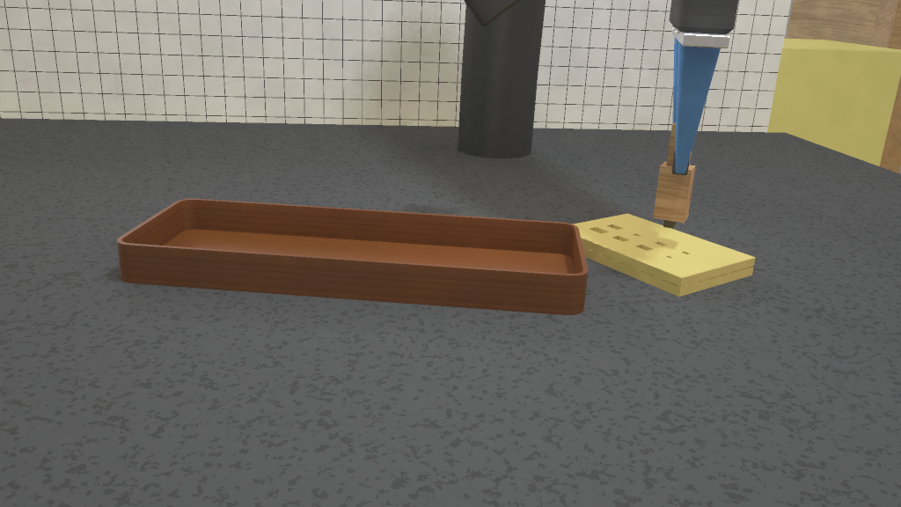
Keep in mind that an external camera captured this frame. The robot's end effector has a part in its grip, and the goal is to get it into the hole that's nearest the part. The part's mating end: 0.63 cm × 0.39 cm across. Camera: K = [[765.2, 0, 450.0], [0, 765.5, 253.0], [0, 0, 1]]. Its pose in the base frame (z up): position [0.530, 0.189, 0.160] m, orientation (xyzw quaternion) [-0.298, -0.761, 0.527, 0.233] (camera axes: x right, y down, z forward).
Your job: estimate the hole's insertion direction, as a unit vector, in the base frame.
[0.00, 0.00, -1.00]
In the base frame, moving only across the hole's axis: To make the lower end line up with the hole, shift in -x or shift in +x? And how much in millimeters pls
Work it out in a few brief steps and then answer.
Move right ≈ -3.6 mm, along [-0.48, 0.88, 0.00]
Move away from the camera ≈ 2.1 mm, along [-0.88, -0.48, 0.00]
x: -3.6 × -0.48 + 2.1 × -0.88 = -0.1 mm
Answer: 0.1 mm -x
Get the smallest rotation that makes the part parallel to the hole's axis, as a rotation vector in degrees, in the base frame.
[0, 0, 0]
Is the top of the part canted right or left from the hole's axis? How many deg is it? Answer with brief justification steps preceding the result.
Lower end at (669, 227)
30 mm back along its center line: (676, 179)
If it were straight, that would be at (676, 179)
The difference has a component of 0.0 px left
At about 1.75 px/mm, that's 0.0 / 1.75 = 0.0 mm
Its top leans asin(0.0 / 30) = 0° that way
Answer: 0°
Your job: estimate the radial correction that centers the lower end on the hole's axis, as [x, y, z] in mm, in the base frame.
[-0.1, -4.2, 0.0]
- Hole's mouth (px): (660, 243)
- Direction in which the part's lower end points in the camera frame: [-0.04, 0.94, 0.34]
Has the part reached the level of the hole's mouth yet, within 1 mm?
No
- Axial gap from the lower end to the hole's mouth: 11.8 mm
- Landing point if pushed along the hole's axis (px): (666, 245)
